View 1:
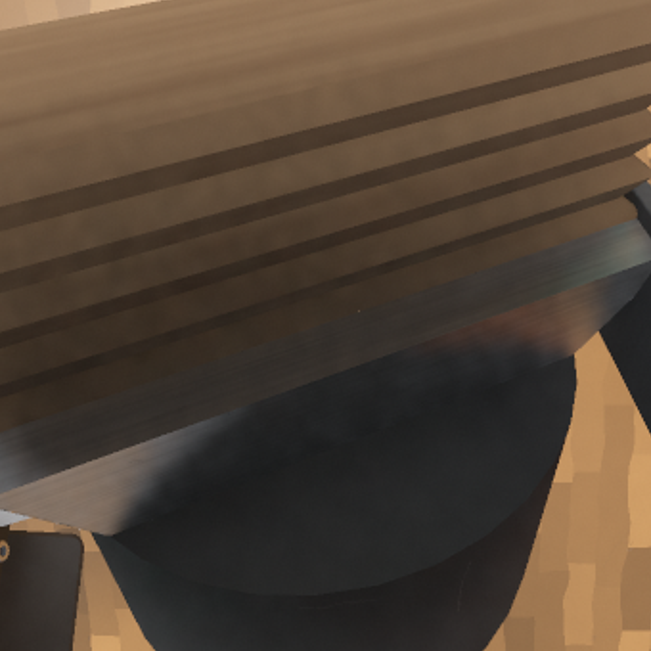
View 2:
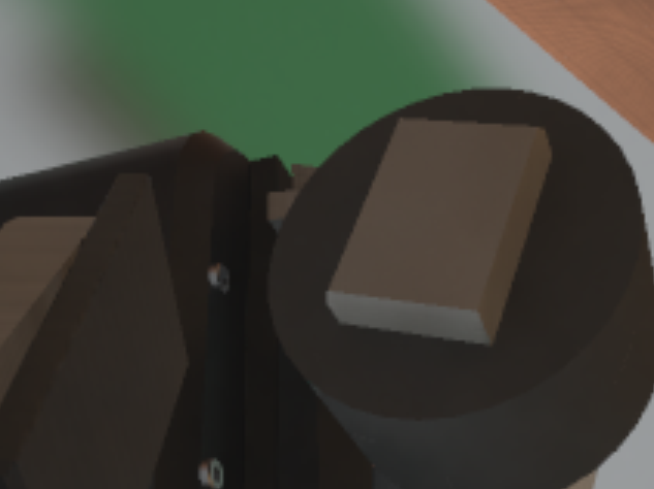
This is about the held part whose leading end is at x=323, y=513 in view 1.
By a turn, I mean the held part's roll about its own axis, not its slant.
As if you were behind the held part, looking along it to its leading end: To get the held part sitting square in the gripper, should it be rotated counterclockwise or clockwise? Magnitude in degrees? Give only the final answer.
Clockwise, 21.6°

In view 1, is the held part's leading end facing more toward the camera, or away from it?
Away

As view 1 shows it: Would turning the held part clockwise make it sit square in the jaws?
Yes
